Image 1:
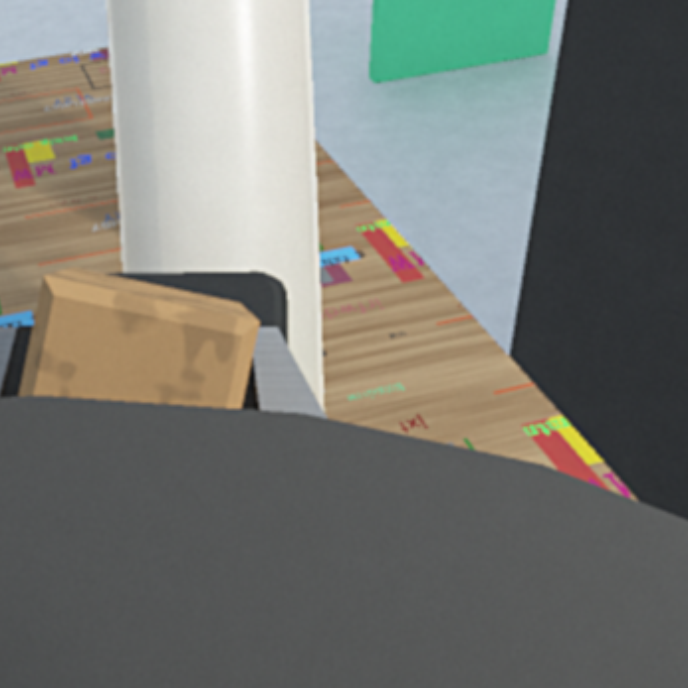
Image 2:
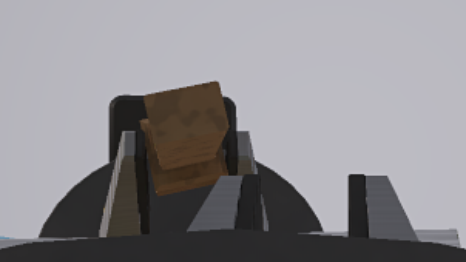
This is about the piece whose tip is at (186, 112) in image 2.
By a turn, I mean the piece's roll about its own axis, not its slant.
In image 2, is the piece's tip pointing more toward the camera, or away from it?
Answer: Toward
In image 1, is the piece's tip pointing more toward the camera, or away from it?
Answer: Away
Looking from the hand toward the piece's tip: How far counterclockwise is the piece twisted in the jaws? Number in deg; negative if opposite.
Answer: -12.1
